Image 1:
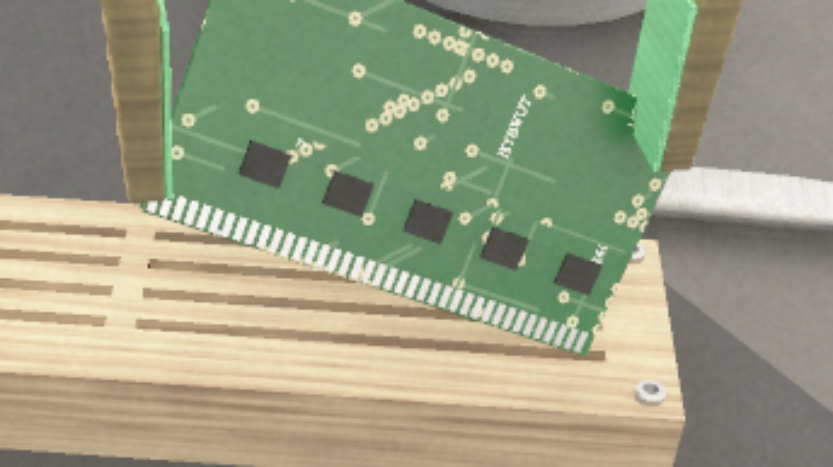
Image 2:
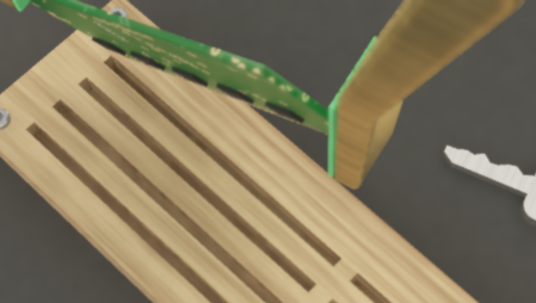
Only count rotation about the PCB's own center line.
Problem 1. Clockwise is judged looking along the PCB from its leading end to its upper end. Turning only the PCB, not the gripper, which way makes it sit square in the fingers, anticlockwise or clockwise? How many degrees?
Anticlockwise, 4 degrees
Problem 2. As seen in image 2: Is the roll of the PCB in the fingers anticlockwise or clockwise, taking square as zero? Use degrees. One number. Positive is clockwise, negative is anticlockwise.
-4
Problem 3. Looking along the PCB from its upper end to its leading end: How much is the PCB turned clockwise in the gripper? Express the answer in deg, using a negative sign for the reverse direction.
-4
